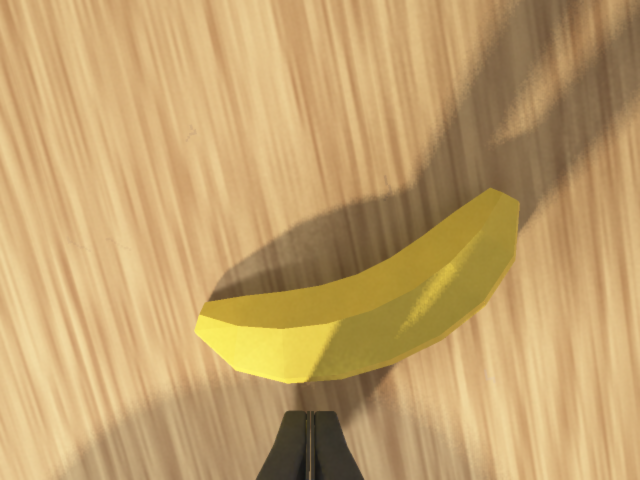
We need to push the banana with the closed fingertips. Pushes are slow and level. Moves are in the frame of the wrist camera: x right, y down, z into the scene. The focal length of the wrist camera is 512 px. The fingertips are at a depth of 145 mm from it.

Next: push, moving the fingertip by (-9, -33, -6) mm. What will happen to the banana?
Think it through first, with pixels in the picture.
The push goes from (310, 438) to (278, 324).
In the picture, it goes mostly up.
The center of mass is at (369, 306).
The push's line passes left of the center of mass.
Pushing up, left of the center of mass, turns it clockwise.
Answer: It slides, and turns clockwise by about 30° (seen from above).

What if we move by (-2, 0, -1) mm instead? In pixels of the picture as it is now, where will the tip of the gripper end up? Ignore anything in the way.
(301, 440)

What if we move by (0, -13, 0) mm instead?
(310, 393)

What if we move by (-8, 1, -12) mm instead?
(277, 459)

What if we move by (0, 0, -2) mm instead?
(310, 441)

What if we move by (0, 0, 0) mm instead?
(310, 438)
